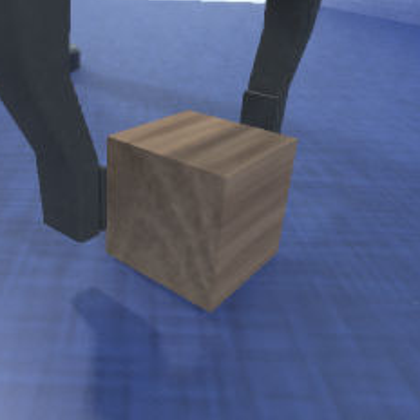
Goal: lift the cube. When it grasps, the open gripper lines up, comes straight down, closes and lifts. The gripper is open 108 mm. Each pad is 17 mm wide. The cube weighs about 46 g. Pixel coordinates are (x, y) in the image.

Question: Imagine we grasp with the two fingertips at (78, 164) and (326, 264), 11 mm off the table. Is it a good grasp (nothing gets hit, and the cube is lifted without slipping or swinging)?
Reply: Yes
